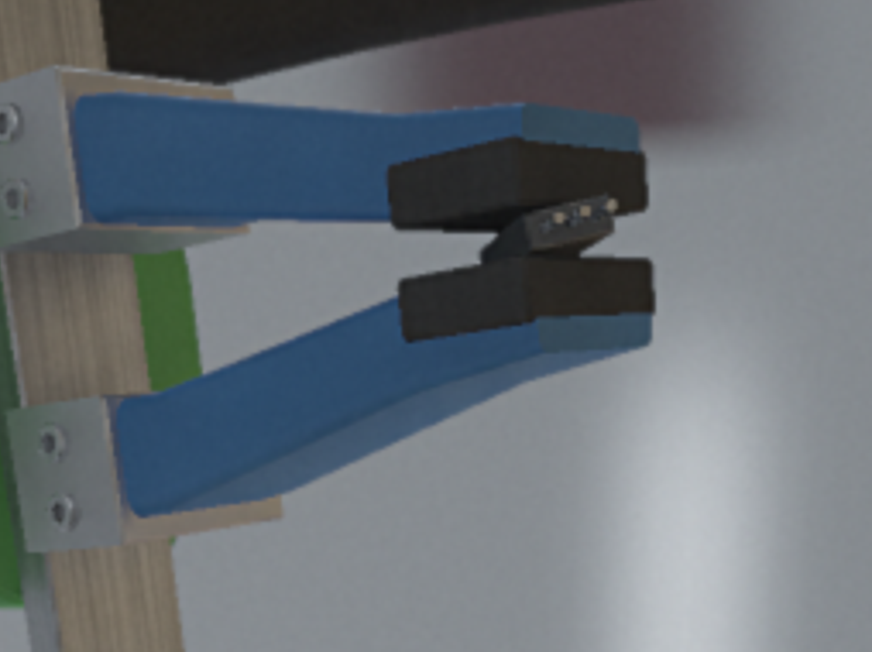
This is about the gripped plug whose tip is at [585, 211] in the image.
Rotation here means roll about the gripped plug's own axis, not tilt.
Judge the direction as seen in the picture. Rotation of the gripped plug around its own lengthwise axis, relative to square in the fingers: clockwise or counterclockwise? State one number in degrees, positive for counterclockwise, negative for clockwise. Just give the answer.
6
